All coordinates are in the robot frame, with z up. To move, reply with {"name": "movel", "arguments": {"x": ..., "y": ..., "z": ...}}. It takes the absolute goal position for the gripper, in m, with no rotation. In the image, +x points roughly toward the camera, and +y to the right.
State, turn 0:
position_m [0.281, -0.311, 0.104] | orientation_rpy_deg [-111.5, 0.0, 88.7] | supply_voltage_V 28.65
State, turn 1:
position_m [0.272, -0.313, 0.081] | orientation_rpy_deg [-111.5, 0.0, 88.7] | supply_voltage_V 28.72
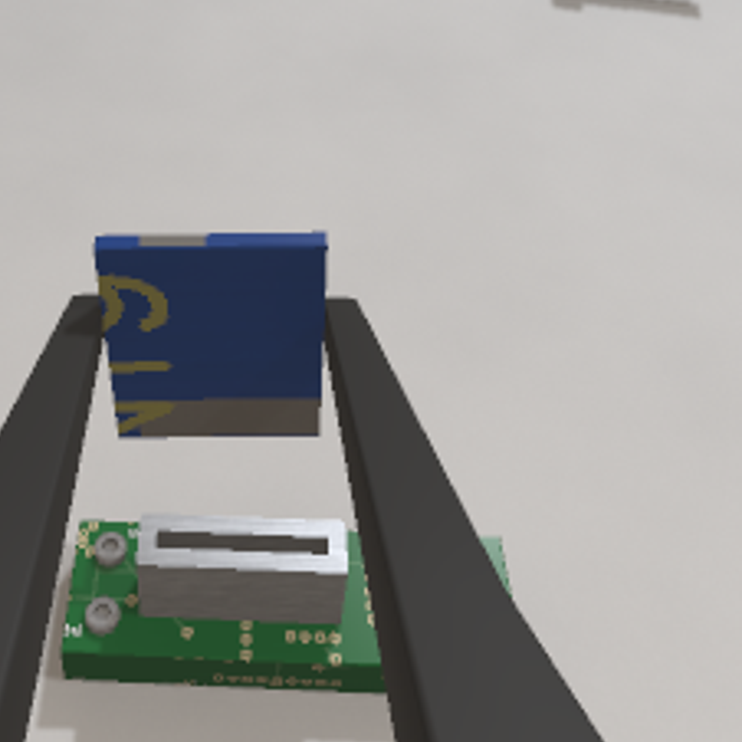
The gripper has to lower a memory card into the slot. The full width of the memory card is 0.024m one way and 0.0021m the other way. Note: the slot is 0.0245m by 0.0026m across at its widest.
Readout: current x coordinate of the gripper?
0.272

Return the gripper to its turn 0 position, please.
{"name": "movel", "arguments": {"x": 0.281, "y": -0.311, "z": 0.104}}

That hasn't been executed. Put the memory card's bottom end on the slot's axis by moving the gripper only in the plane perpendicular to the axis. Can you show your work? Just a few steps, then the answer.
Now at [0.272, -0.313, 0.081]
Move by [-0.005, 0.004, 0.000]
x: 0.272 - 0.005 = 0.267
y: -0.313 + 0.004 = -0.309
z: 0.081 + 0.000 = 0.081
=> {"name": "movel", "arguments": {"x": 0.267, "y": -0.309, "z": 0.081}}

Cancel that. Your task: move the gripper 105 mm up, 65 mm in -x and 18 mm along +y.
{"name": "movel", "arguments": {"x": 0.207, "y": -0.295, "z": 0.186}}
